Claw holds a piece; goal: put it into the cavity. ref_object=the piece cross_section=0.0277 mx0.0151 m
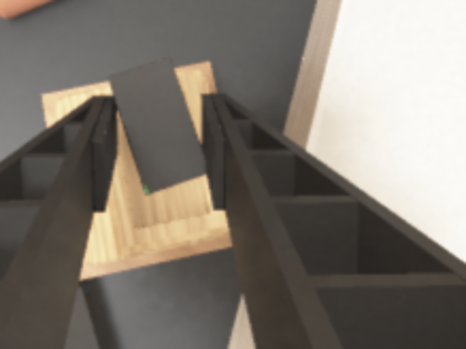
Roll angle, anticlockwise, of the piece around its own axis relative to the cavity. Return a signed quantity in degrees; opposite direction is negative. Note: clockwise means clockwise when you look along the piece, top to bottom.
7.0
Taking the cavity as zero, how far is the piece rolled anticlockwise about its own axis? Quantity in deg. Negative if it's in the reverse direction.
7.0
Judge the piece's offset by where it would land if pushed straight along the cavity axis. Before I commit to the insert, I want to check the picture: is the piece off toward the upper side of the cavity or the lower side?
It's off toward the upper side in the picture.
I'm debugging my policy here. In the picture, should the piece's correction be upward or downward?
Downward
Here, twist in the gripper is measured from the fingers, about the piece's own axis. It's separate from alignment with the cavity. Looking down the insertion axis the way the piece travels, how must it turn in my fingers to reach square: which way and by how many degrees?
Clockwise, 17.8 degrees
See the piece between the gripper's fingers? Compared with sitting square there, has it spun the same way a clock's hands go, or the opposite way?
It has spun the opposite way to a clock's hands, by 17.8°.
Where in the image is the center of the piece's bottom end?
x=156, y=132
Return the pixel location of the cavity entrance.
x=160, y=158
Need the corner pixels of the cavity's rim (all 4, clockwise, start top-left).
x=111, y=106, x=184, y=91, x=210, y=213, x=134, y=229
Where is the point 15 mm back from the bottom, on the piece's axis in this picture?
x=157, y=126
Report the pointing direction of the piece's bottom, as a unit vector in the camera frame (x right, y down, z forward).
[-0.03, 0.23, 0.97]
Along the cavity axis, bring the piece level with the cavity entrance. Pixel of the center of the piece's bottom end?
x=154, y=137
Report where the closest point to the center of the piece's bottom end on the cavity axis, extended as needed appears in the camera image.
x=161, y=156
